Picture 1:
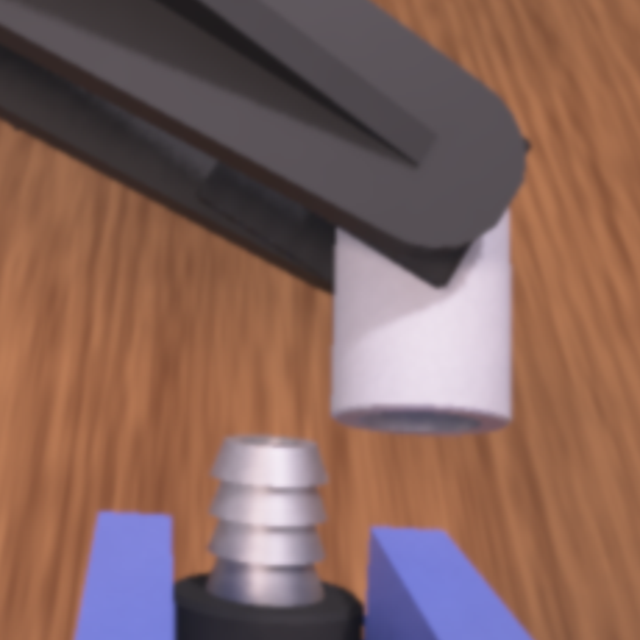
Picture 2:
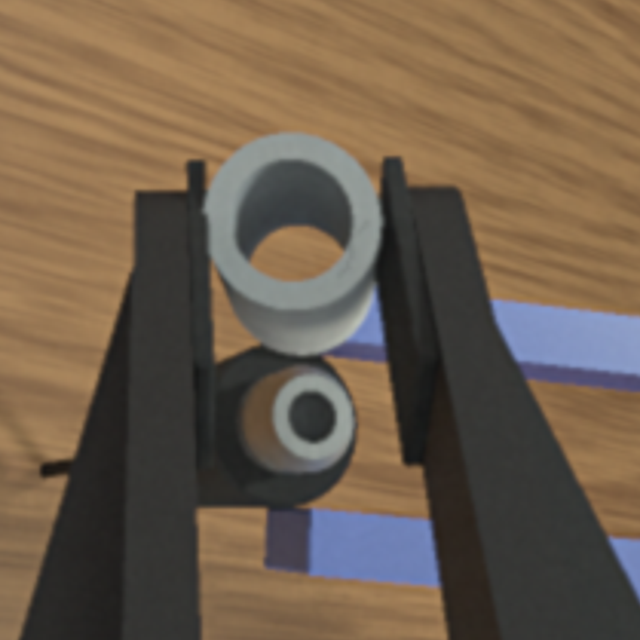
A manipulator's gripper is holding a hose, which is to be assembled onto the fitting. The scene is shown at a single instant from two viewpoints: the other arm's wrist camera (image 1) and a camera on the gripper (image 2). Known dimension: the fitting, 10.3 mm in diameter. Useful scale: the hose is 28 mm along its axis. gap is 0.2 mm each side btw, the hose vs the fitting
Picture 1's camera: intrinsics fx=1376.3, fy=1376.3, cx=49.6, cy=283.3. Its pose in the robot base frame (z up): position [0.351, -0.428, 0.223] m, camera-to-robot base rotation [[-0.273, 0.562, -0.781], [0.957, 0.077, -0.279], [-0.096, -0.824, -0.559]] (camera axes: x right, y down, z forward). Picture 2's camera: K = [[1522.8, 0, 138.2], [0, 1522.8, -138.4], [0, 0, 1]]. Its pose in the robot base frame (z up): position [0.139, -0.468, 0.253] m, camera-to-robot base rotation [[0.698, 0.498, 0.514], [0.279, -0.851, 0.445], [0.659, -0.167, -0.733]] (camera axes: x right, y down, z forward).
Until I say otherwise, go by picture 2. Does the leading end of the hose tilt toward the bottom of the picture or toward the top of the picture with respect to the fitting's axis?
Down
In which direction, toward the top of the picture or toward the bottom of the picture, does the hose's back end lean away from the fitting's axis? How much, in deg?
Up, 8°
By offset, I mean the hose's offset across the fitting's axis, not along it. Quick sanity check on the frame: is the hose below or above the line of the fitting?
Above
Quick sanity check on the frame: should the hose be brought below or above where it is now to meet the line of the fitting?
Below
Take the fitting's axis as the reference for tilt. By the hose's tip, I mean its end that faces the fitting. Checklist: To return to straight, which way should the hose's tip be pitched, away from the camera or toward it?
The tip should be pitched 13° toward the camera.
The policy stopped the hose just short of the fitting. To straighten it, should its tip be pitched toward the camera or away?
Its tip should be pitched toward the camera.
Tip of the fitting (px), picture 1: [270, 441]
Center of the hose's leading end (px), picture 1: [419, 422]
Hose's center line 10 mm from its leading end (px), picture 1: [420, 312]
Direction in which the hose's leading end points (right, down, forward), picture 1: [-0.08, 0.97, -0.25]
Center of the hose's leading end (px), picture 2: [299, 278]
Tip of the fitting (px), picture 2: [312, 416]
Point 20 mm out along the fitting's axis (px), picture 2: [367, 404]
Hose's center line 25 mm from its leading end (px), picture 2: [292, 226]
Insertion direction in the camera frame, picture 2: [-0.14, 0.38, 0.91]
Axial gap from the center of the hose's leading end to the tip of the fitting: 2 mm
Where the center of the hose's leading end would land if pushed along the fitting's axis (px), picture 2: [294, 280]
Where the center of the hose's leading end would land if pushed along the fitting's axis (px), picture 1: [418, 444]
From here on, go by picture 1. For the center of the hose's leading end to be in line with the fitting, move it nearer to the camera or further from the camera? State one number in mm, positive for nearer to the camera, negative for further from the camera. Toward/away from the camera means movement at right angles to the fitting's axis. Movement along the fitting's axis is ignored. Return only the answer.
4
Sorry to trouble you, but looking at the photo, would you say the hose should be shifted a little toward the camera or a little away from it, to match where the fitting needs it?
toward
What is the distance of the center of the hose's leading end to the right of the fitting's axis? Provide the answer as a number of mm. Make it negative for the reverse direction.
13
